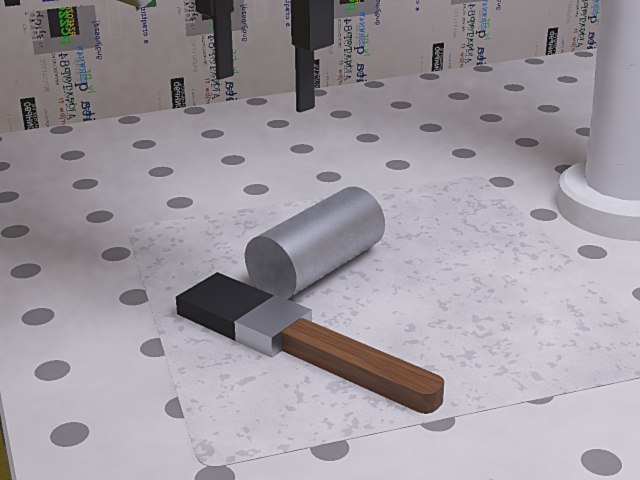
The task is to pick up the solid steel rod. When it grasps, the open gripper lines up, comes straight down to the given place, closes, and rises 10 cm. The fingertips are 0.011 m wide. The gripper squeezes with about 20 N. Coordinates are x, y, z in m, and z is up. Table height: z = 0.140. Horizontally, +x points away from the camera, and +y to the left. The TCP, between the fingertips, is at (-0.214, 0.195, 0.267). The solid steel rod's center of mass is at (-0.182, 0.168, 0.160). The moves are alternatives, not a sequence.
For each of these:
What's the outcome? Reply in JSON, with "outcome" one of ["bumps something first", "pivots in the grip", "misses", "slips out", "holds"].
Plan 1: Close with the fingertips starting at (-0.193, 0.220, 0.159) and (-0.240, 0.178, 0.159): {"outcome": "slips out"}
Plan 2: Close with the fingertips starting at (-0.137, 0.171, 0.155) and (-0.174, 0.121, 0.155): {"outcome": "pivots in the grip"}
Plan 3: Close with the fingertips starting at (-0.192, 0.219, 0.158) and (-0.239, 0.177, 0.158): {"outcome": "slips out"}
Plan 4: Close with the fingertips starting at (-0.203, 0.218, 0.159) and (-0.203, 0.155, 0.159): {"outcome": "slips out"}
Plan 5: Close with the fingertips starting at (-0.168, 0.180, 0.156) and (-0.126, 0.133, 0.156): {"outcome": "bumps something first"}
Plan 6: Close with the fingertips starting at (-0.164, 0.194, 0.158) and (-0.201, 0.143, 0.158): {"outcome": "holds"}
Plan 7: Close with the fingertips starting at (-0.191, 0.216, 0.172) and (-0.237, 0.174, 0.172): {"outcome": "slips out"}
